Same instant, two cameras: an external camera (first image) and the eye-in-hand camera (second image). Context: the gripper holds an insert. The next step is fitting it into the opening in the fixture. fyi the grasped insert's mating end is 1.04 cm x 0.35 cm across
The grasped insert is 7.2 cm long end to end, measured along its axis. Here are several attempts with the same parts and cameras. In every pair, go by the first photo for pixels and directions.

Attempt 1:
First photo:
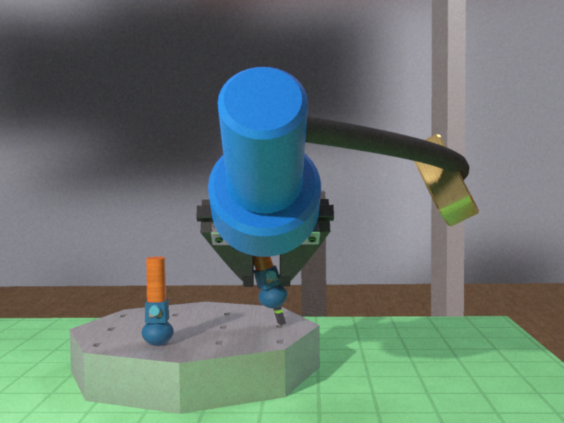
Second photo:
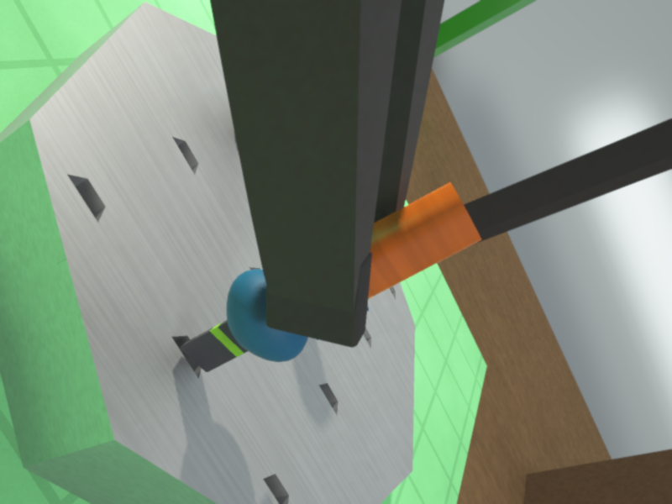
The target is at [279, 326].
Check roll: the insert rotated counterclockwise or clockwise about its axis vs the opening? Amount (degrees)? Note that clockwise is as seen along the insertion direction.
Counterclockwise, 23°

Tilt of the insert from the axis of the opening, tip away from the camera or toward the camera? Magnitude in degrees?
Away, 2°

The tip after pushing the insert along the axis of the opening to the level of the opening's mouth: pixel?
[281, 326]

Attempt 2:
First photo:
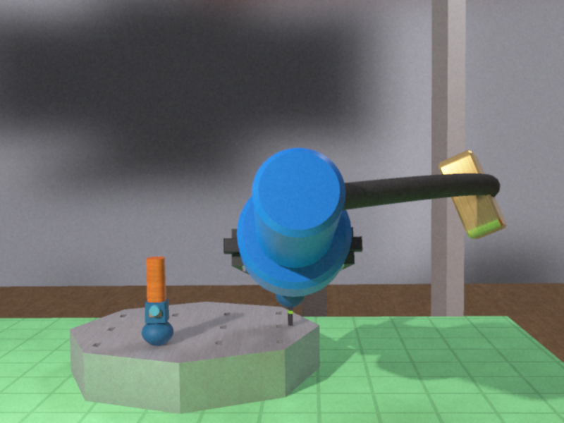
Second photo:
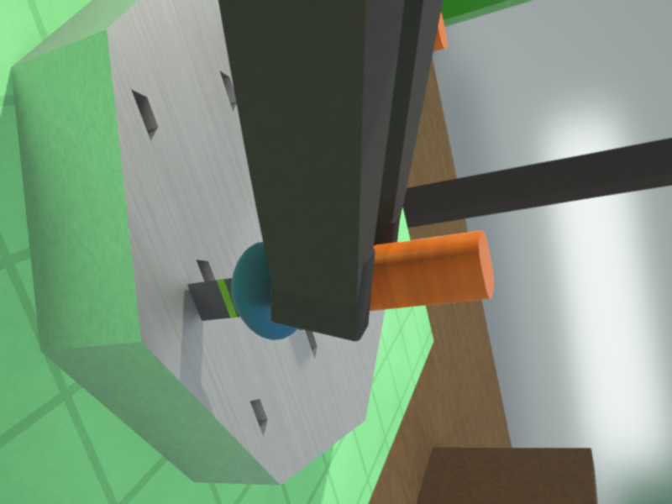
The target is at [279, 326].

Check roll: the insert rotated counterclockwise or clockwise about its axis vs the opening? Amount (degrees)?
0°

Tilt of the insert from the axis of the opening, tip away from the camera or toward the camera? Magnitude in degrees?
0°

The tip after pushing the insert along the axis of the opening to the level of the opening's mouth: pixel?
[290, 325]

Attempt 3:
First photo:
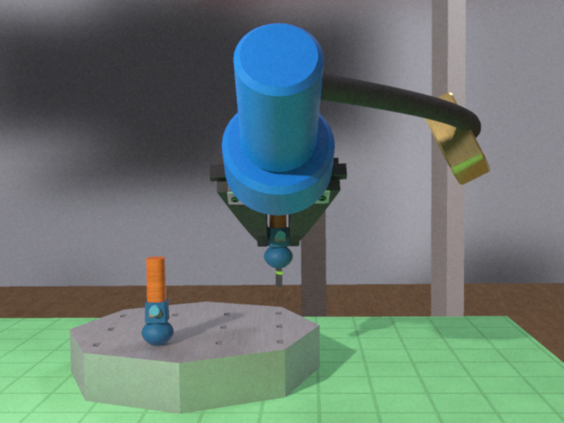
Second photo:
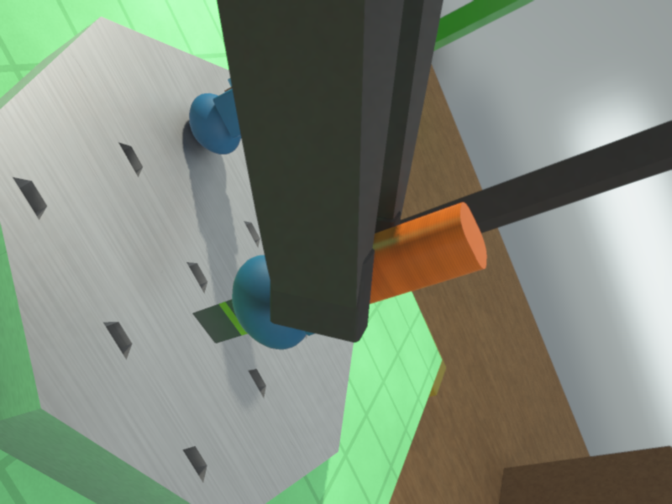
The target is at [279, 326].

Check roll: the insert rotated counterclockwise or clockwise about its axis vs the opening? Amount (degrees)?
Counterclockwise, 10°

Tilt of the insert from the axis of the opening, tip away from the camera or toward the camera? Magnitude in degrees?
0°

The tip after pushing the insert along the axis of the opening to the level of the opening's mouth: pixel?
[279, 324]

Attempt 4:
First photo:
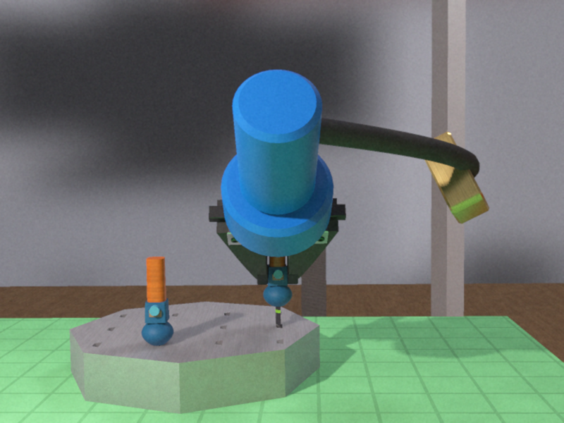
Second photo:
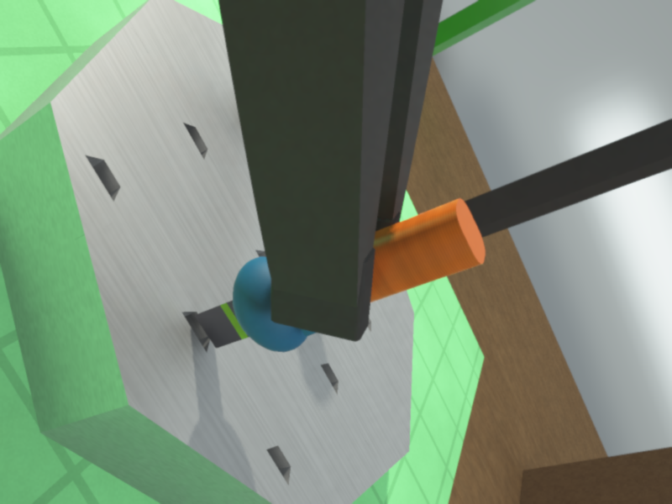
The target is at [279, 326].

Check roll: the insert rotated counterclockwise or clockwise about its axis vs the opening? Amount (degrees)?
Counterclockwise, 3°

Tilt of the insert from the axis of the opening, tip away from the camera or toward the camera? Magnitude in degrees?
0°

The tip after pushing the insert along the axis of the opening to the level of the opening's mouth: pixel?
[278, 325]

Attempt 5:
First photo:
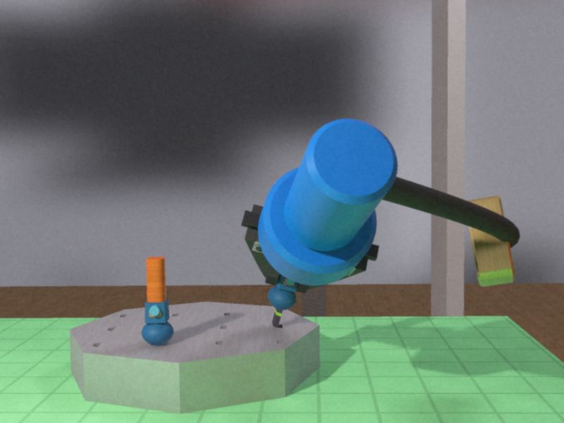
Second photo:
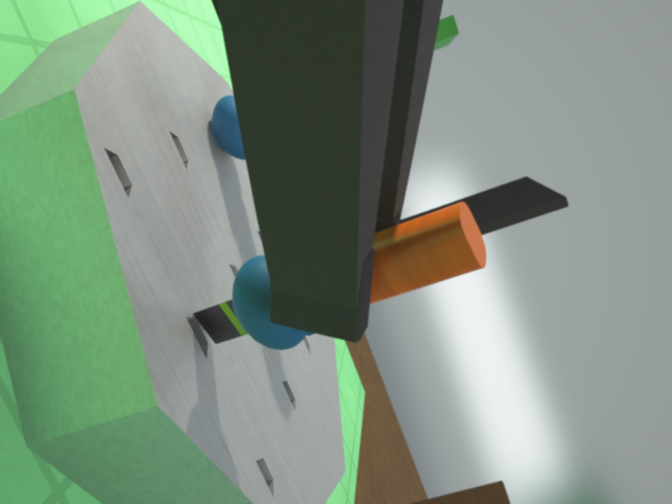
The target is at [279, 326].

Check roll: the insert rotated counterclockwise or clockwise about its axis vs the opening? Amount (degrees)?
Counterclockwise, 9°

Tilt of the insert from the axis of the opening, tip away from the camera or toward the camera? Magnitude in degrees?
Away, 5°

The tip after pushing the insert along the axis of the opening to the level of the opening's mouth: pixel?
[274, 326]

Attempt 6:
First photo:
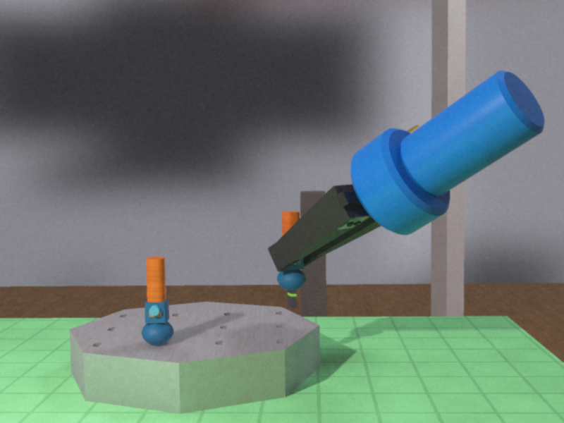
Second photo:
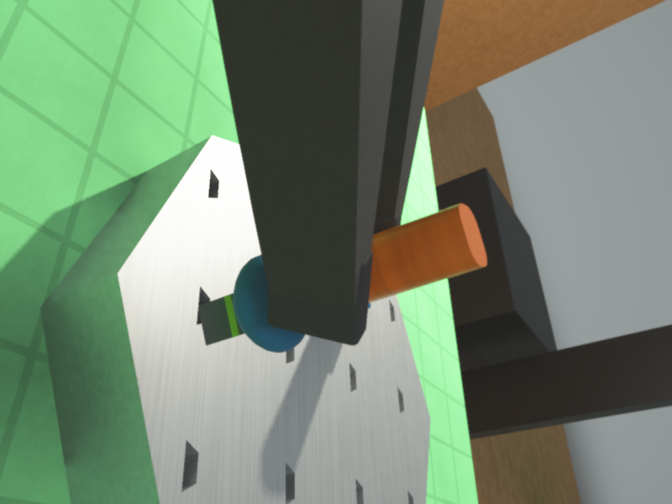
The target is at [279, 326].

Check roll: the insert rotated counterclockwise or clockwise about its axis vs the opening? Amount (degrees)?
Counterclockwise, 22°

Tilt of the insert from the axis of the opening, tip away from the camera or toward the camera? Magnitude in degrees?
0°

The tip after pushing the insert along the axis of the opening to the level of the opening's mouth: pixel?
[291, 322]
